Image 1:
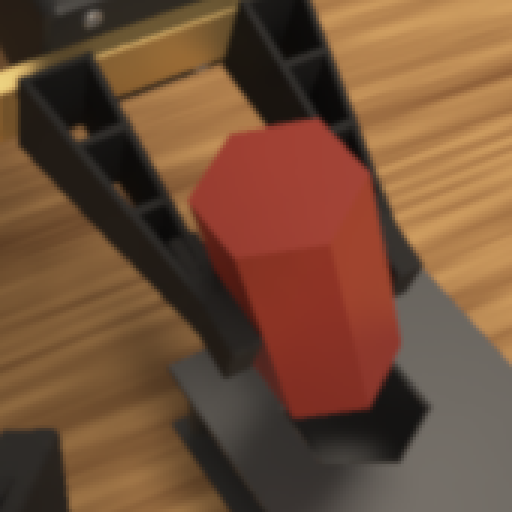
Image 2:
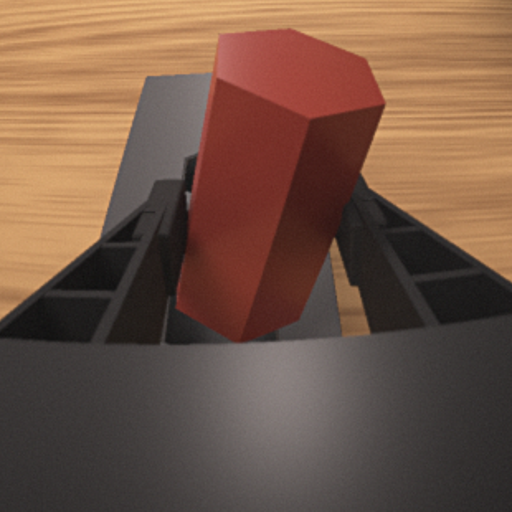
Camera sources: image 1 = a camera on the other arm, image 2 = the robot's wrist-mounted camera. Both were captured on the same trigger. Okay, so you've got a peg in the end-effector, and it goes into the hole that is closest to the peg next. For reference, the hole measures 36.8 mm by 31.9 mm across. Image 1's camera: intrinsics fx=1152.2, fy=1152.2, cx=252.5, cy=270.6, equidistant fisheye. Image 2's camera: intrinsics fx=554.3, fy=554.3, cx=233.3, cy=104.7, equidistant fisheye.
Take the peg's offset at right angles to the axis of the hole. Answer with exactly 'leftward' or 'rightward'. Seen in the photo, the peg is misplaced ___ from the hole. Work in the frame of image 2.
rightward

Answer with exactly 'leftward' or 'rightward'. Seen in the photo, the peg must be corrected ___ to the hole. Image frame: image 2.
leftward

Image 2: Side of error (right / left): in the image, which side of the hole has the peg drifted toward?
Right

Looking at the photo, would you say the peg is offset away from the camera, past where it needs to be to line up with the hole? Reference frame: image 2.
No

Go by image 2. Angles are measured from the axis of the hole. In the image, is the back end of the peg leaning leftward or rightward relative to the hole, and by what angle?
Rightward, 14°

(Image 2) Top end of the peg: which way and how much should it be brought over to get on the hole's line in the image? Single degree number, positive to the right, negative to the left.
-14°

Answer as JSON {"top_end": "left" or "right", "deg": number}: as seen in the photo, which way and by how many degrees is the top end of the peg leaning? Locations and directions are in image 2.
{"top_end": "right", "deg": 14}
